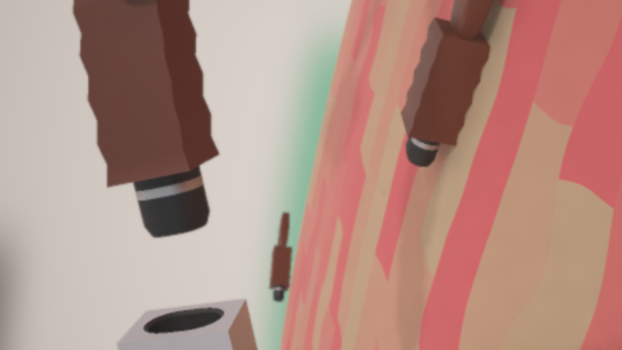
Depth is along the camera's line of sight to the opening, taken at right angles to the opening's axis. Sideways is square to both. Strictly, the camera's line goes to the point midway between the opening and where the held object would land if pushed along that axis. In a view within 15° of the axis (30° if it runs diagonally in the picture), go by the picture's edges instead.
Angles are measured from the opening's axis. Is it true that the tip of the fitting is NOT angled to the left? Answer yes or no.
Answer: yes
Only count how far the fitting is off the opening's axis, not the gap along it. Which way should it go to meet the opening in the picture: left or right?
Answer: Left
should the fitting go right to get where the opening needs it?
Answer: no
